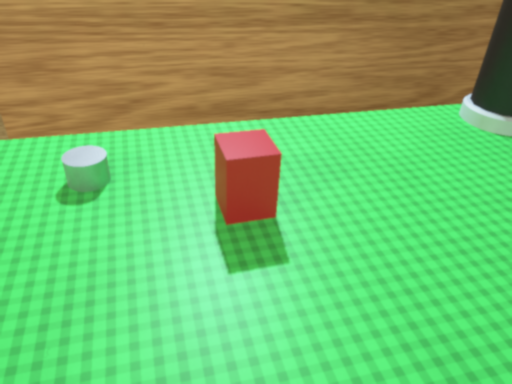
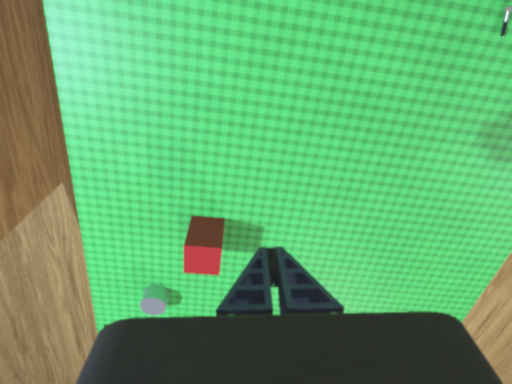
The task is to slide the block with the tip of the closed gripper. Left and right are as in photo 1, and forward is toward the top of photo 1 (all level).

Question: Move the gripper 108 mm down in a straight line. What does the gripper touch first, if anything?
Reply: Nothing
